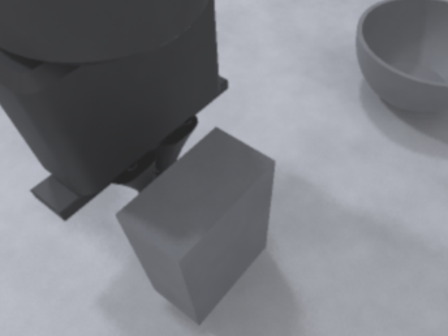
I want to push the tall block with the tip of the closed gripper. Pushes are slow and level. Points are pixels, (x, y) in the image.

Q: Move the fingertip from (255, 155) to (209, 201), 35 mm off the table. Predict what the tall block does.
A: It slides, and turns counterclockwise by about 20° (seen from above).
